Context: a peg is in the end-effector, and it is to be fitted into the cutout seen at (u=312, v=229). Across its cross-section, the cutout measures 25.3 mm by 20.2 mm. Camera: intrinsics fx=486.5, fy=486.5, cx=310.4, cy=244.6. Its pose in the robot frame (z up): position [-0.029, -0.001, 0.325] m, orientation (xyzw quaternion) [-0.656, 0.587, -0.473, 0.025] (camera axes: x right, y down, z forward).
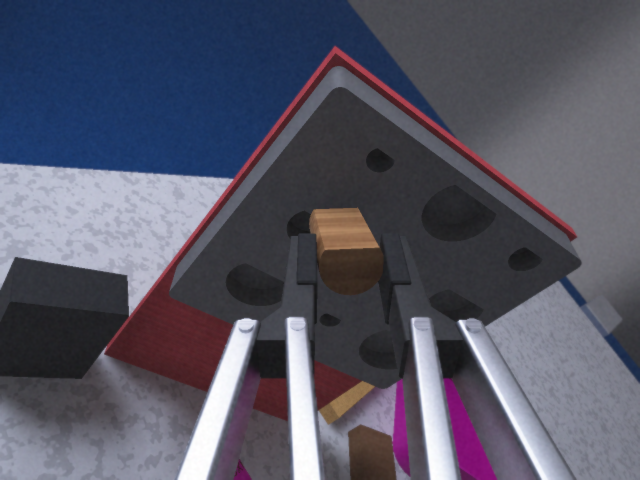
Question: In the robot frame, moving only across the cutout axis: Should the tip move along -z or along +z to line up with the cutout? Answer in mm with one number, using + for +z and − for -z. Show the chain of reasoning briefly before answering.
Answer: Move right ≈ -11.0 mm, along [-0.15, -0.78, 0.61]
Move to the far side ≈ 16.8 mm, along [-0.11, -0.60, -0.79]
z: -11.0 × 0.61 + 16.8 × -0.79 = -20.0 mm
=> -20.0
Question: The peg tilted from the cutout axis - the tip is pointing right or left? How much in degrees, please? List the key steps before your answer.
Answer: Tip at [335, 223]
30 mm back along its center line: [345, 249]
If it were straight, that would be at [337, 271]
The difference has a component of 7.6 px right
At about 2.54 px/mm, that's 7.6 / 2.54 = 3.0 mm
Its back end leans asin(3.0 / 30) = 6° that way, so its tip points left
=> Left, 6°
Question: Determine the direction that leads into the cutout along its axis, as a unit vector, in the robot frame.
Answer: [0.98, -0.18, 0.00]
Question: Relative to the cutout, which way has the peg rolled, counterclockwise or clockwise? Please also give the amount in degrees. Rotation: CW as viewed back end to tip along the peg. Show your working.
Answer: Across its tip, its midline runs from [309, 224] to [362, 221]
Matched to the cutout, that would run from [314, 208] to [356, 236]
So it's rolled about 36° counterclockwise
=> Counterclockwise, 36°
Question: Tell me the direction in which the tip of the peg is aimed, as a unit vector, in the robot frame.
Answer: [0.90, -0.30, -0.33]
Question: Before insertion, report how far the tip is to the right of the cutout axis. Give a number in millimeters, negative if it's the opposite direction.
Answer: 11.0
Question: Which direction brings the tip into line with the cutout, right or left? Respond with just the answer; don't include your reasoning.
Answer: Left
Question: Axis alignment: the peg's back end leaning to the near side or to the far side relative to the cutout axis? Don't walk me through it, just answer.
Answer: Near side
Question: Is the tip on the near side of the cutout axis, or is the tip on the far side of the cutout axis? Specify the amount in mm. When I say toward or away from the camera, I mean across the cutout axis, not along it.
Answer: Near side, 16.8 mm
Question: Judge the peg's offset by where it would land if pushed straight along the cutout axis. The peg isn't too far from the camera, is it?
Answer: No, it isn't.
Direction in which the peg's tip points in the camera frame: [-0.08, -0.38, 0.92]
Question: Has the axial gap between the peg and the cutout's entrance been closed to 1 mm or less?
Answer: No
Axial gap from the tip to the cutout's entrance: 15.0 mm
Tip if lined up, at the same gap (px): [311, 250]
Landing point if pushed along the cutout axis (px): [334, 202]
